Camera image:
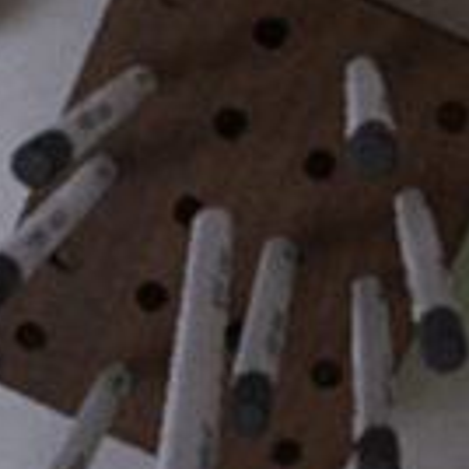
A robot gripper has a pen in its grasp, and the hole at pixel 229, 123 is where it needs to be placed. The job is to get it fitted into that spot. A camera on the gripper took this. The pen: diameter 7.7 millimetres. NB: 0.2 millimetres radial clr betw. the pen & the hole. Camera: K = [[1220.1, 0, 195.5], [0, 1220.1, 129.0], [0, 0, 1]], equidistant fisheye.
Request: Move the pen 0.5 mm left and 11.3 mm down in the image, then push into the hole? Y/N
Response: No. That move goes the wrong way. Swing the pen's rear end 4° left and 8° up in the image, pivoting on its leading end. Shift the pen 0.5 mm left and 11.3 mm up in the image. Then slide it straight in.
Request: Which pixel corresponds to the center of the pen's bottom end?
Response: (215, 206)
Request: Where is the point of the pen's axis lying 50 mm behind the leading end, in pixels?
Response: (203, 312)
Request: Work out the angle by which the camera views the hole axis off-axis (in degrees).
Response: 11°
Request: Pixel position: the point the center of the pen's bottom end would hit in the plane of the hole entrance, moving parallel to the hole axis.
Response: (231, 169)
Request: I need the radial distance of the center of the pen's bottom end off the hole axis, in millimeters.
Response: 11.3 mm
